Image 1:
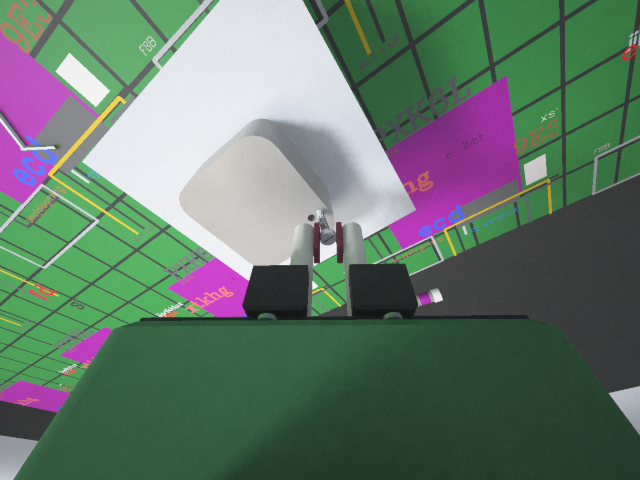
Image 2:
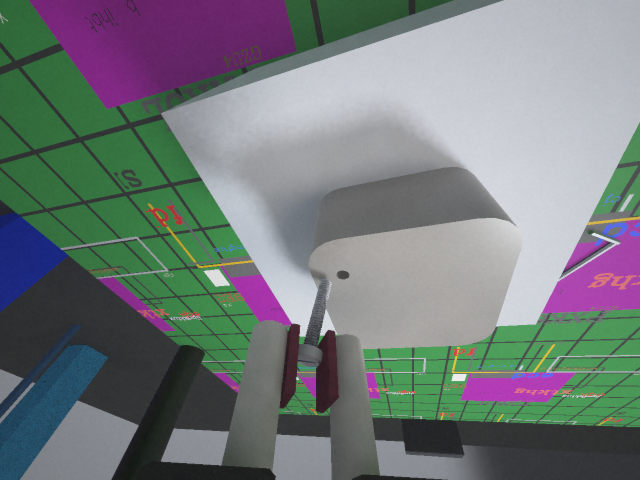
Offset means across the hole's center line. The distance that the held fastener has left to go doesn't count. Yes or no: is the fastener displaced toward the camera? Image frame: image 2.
No
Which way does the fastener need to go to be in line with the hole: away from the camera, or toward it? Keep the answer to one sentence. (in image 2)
It needs to go toward the camera.
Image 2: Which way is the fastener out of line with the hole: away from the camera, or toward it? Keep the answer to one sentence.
It is out of line away from the camera.
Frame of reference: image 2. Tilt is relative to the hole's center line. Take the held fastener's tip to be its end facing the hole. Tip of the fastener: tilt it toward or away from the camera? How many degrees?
Away, 3°
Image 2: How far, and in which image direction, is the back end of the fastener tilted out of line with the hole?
7° to the left
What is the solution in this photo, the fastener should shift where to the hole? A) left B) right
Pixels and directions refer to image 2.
B
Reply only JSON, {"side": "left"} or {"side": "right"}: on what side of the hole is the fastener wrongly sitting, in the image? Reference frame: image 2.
{"side": "left"}
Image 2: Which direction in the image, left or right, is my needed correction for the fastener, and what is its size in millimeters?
Right, 5 mm
